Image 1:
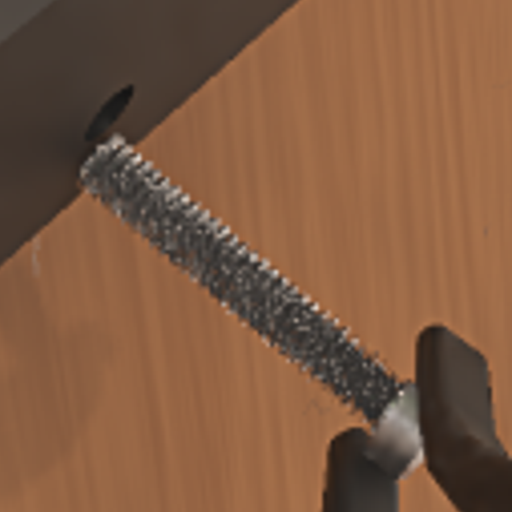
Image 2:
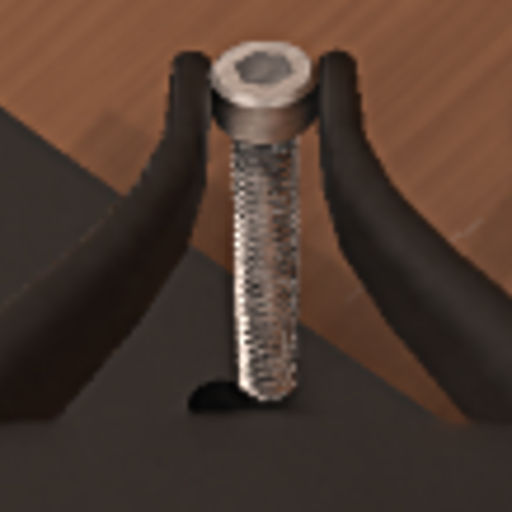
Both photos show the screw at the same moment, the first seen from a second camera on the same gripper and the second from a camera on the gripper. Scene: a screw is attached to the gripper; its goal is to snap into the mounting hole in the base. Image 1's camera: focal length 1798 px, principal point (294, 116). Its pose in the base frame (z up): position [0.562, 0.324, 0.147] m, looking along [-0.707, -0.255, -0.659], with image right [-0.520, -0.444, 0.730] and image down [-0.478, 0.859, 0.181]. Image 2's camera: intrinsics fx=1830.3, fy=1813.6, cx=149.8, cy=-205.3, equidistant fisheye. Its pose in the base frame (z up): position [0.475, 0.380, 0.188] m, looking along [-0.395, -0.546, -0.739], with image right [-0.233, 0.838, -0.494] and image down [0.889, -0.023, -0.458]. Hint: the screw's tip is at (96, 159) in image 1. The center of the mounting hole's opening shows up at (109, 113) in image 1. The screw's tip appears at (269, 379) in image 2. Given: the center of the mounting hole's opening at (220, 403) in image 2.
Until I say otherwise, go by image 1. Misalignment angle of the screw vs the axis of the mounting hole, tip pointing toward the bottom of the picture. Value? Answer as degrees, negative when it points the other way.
1
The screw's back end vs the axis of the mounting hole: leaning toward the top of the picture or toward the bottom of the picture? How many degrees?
1° up
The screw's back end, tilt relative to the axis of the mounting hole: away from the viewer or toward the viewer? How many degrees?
1° away
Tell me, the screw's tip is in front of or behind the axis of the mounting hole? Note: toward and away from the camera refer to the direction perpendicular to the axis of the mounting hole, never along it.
behind
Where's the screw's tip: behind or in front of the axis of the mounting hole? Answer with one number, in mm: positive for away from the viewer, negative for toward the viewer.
3.8
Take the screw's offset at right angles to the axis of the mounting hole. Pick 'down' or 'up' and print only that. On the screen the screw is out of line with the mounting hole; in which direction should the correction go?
up
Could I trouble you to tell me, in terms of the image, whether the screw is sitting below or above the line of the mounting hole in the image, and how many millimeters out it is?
Below, 3.8 mm
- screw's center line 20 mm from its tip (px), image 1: (265, 300)
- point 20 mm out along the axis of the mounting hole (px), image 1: (279, 259)
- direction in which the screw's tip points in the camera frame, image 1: [-0.76, -0.62, 0.16]
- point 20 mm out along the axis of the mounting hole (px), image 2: (216, 262)
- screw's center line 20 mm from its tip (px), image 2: (266, 233)
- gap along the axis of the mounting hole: 0.9 mm
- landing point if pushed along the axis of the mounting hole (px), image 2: (269, 385)
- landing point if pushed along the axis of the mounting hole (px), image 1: (89, 152)
